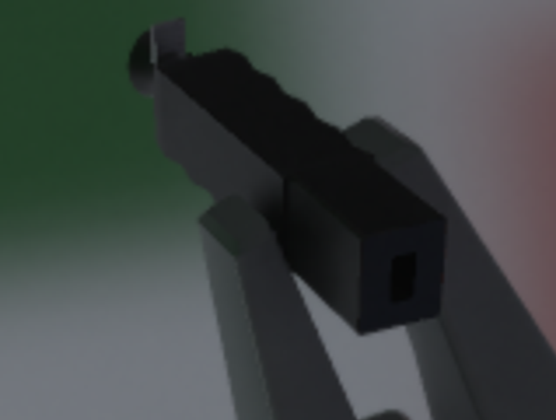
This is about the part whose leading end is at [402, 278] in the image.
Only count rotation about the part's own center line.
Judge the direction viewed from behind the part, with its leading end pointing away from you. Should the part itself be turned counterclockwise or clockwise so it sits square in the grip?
clockwise
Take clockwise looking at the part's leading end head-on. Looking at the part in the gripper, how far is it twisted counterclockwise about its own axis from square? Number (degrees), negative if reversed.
-20
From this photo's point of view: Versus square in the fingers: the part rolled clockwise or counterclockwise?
clockwise
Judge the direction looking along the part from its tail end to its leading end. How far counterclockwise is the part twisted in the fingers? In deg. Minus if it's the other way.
20
